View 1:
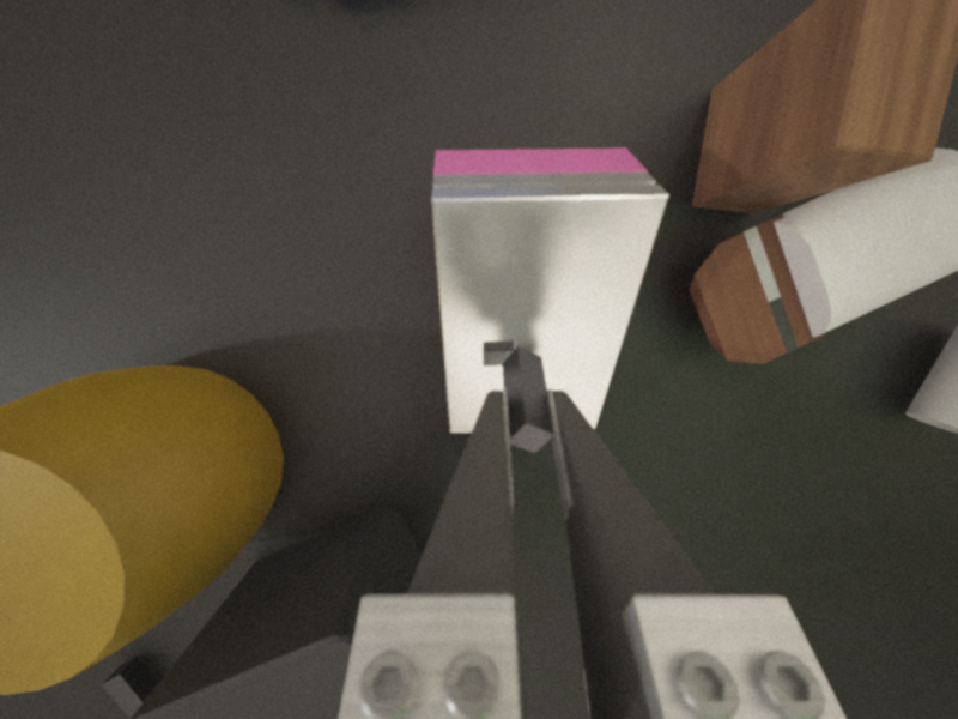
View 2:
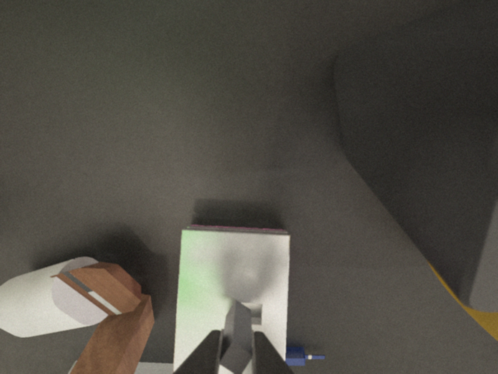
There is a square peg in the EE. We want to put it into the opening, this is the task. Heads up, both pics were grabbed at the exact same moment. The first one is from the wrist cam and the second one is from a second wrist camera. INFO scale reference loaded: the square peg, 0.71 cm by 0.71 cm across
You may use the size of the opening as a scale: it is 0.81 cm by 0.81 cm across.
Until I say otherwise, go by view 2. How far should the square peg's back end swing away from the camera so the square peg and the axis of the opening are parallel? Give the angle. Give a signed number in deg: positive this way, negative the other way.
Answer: -1.3
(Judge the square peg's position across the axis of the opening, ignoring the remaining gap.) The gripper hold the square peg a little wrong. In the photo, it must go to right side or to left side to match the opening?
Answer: Right side
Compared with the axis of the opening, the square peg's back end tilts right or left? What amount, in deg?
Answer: Right, 2.4 deg
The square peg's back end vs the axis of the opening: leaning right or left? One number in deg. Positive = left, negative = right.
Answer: -2.4
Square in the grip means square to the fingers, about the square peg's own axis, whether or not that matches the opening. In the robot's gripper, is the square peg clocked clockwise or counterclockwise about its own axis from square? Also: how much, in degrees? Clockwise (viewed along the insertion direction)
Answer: Clockwise, 30.1 deg
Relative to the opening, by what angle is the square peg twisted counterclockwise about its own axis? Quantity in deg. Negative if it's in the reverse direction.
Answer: -30.1
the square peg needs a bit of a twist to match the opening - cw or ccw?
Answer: ccw
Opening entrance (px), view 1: x=499, y=353
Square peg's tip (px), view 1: x=521, y=360
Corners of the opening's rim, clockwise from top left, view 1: x=483, y=342, x=517, y=341, x=515, y=365, x=483, y=366
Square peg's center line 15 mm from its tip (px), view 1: x=526, y=406
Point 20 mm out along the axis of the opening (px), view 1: x=507, y=417
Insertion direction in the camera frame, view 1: [-0.04, -0.69, 0.73]
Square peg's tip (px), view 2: x=238, y=312
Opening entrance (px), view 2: x=251, y=314
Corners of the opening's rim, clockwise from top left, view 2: x=242, y=303, x=262, y=304, x=261, y=325, x=241, y=324
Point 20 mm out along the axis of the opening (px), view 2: x=251, y=349
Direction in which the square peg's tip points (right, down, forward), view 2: [-0.02, 0.02, 1.00]
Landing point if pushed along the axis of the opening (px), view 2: x=238, y=310
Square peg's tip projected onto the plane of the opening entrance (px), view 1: x=521, y=356
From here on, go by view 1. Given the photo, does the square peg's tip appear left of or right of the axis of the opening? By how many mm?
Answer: Right, 5.1 mm
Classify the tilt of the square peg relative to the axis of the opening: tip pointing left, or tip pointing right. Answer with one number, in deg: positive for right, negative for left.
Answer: 2.1
